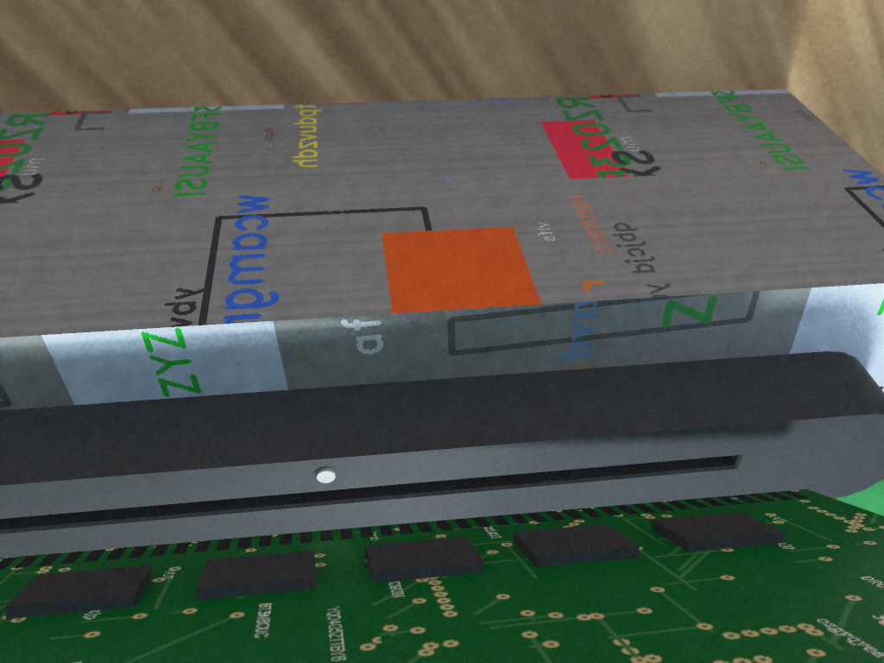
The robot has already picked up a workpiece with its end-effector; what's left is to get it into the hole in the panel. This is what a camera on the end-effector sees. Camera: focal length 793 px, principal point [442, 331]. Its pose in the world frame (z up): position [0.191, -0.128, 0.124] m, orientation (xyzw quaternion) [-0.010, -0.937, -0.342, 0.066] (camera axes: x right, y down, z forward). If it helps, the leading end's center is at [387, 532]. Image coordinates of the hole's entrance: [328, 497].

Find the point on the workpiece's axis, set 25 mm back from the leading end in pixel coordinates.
[424, 624]

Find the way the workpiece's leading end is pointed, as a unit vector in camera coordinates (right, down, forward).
[-0.17, -0.03, 0.98]

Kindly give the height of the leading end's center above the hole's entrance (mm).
7 mm

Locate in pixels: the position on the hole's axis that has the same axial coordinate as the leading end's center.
[329, 551]

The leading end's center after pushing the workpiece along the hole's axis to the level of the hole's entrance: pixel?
[382, 479]

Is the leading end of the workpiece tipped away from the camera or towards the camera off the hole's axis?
away

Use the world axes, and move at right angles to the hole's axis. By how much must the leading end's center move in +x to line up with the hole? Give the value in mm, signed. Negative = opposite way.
6

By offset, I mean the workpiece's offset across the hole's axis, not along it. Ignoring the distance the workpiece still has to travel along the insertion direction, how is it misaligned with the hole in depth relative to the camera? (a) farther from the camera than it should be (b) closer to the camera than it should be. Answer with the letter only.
b

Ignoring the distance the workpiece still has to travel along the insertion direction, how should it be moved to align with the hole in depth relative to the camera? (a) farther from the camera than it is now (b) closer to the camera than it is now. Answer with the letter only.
a

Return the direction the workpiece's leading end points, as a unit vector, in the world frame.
[0.06, 0.62, -0.78]

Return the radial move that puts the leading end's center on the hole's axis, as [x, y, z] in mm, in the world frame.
[6.2, 2.4, 0.0]

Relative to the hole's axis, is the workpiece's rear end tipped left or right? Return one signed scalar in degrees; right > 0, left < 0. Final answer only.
3

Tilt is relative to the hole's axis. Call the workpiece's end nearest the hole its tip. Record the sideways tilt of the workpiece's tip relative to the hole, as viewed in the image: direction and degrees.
Left, 3°

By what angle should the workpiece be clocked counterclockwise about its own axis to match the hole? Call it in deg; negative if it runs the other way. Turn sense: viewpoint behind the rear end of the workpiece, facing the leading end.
2

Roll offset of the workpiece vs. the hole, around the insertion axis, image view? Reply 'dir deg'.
cw 2
